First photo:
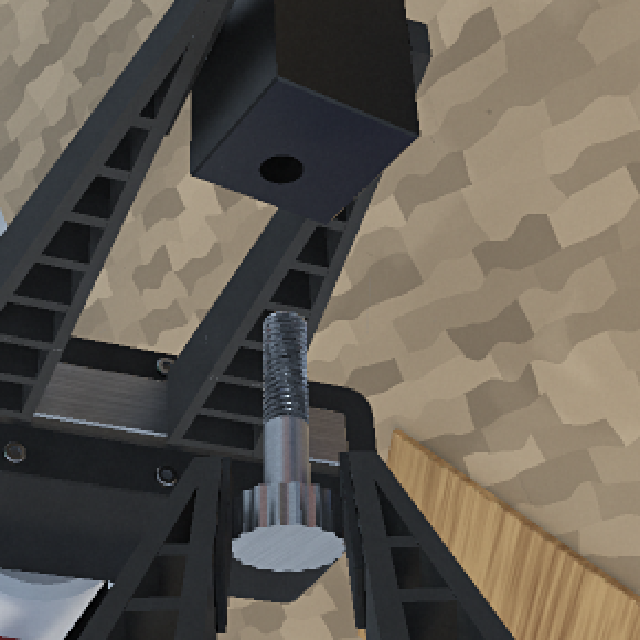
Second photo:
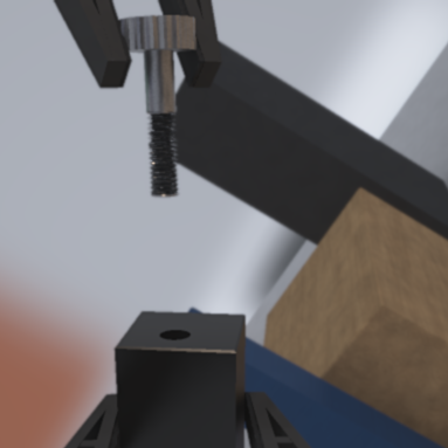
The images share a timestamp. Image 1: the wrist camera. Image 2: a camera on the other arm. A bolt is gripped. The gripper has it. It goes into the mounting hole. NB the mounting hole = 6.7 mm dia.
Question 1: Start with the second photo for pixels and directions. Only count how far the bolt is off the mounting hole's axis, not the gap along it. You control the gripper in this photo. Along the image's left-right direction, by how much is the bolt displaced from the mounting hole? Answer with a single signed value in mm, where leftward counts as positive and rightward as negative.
+1 mm
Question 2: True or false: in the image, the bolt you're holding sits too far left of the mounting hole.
True
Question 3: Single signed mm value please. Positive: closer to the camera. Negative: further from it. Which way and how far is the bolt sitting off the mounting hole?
-2
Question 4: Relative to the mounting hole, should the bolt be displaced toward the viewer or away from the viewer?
Toward the viewer
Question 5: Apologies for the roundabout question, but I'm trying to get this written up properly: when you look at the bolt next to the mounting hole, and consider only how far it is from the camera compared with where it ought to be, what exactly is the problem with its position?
It's too far from the camera
